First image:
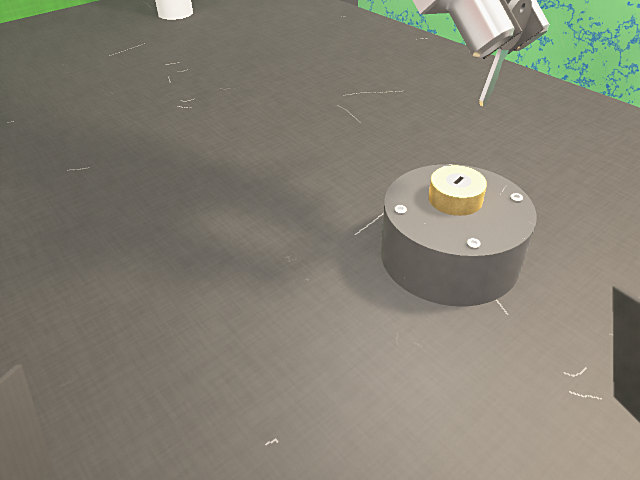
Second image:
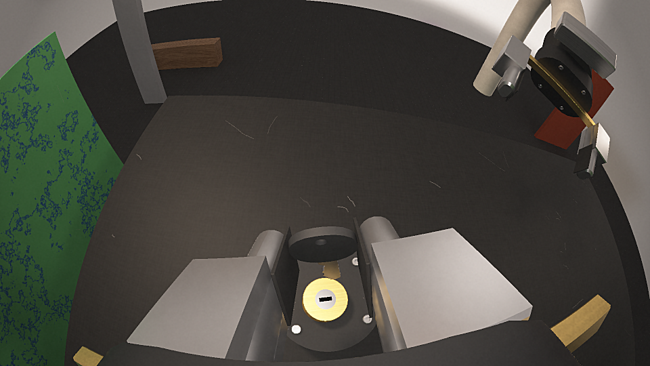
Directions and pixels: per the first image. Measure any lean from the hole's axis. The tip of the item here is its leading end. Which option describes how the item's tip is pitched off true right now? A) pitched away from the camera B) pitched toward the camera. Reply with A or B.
B

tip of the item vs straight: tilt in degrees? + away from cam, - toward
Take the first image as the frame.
-10°

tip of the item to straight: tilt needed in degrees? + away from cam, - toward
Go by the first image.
+10°

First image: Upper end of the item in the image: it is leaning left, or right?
right

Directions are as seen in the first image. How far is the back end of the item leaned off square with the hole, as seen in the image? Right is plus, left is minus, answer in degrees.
9°

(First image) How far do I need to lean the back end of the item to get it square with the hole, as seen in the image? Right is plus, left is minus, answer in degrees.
-9°

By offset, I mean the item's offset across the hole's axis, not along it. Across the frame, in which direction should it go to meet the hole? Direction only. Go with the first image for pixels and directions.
left
